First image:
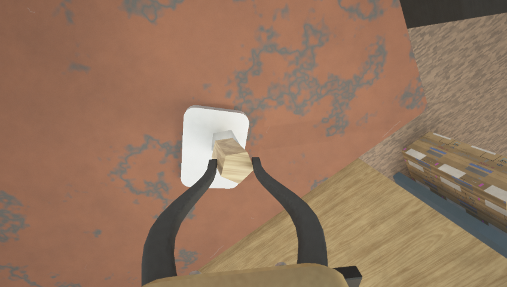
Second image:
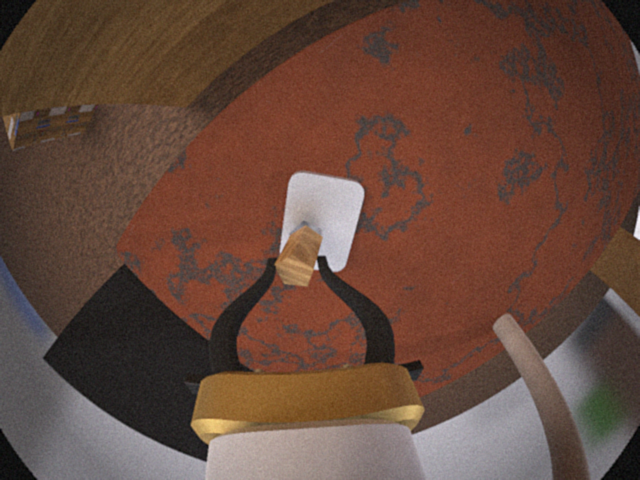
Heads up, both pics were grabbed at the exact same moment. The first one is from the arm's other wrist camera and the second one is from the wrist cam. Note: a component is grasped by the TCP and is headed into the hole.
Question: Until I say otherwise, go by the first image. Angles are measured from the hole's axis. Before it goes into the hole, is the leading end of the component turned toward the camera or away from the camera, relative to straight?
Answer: away
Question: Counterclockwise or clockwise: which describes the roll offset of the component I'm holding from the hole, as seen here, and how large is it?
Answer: Clockwise, 7°.
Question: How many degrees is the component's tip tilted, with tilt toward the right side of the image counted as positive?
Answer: -11°
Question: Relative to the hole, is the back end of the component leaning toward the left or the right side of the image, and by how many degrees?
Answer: Toward the right side, 11 degrees
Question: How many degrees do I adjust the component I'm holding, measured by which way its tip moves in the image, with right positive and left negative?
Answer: 11°
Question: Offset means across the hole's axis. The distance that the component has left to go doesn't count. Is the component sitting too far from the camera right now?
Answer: Yes
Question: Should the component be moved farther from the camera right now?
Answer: No
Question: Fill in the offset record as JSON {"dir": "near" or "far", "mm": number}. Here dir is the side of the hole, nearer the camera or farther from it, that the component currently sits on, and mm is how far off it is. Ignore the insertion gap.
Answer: {"dir": "far", "mm": 3.0}
